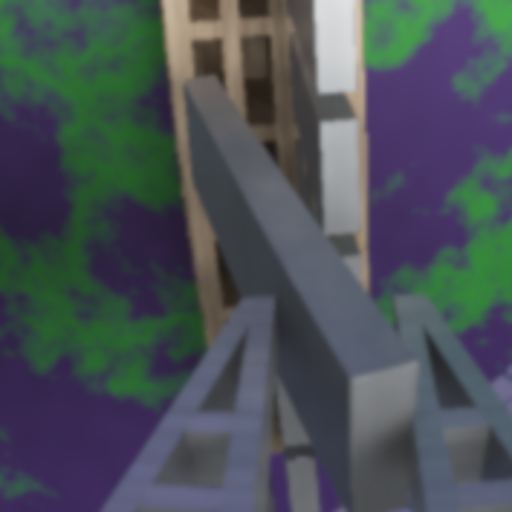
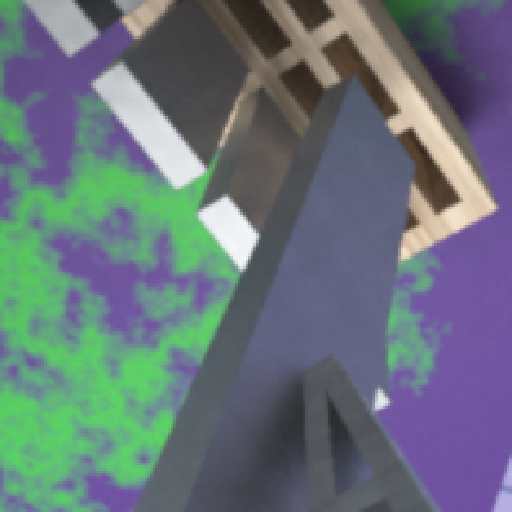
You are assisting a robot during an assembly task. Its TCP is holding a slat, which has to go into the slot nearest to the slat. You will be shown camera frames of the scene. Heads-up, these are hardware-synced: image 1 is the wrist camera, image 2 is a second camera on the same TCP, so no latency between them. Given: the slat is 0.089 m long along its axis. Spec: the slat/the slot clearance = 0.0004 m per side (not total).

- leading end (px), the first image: [202, 129]
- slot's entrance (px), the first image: [210, 85]
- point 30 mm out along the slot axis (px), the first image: [208, 136]
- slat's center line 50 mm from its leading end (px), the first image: [270, 258]
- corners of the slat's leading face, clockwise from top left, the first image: [182, 78], [215, 75], [222, 176], [191, 180]
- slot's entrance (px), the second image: [360, 80]
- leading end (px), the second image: [370, 126]
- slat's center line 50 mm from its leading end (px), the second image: [317, 308]
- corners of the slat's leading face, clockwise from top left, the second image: [325, 88], [354, 72], [415, 165], [386, 177]
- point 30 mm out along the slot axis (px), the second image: [363, 130]
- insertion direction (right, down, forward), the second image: [0.08, -0.35, 0.93]
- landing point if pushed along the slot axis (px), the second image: [366, 80]
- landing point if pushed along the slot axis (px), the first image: [205, 82]
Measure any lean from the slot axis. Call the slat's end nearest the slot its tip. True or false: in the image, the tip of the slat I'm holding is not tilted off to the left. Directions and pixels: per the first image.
False
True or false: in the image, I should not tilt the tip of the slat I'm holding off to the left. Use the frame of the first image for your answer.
True
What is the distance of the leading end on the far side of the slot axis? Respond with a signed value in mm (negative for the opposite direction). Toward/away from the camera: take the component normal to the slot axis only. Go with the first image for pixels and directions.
-1
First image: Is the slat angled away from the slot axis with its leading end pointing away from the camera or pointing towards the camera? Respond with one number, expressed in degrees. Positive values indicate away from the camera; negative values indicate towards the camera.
2
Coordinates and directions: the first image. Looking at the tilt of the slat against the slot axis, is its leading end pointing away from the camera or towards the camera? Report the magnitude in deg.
away, 2°
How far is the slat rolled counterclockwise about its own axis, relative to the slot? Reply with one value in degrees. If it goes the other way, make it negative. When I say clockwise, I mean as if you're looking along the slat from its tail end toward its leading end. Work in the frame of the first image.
-1
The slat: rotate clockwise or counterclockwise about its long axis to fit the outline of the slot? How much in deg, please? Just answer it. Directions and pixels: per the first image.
counterclockwise, 1°
